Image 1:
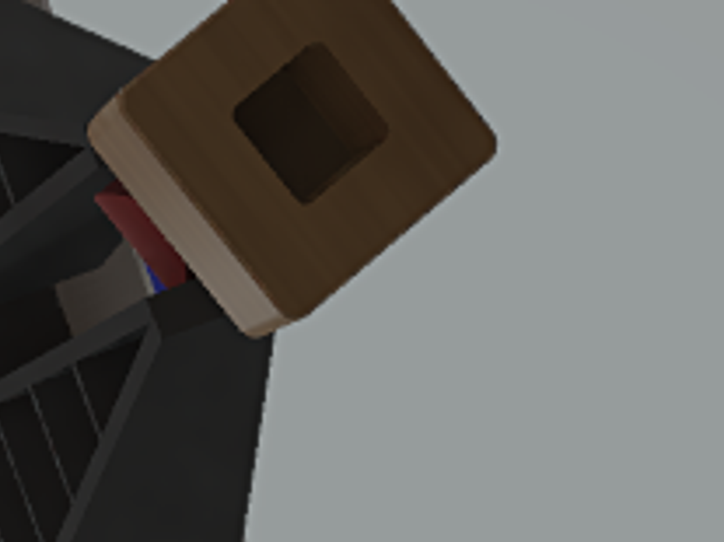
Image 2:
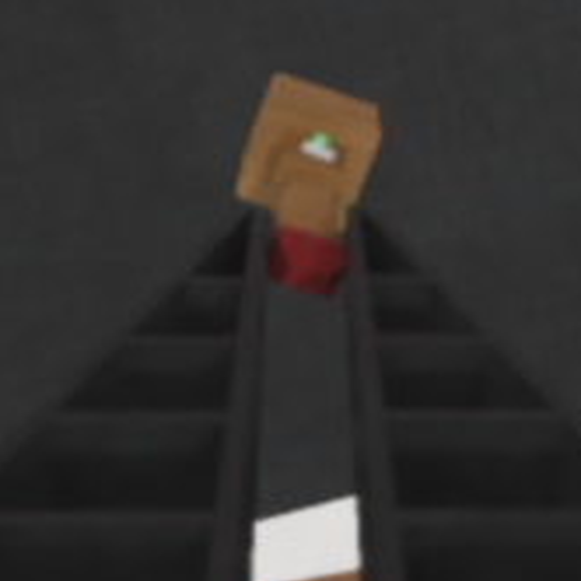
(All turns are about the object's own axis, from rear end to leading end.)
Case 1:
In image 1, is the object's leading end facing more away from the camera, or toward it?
toward
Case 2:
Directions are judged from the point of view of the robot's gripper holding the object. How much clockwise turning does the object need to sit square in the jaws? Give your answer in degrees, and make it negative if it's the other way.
-20
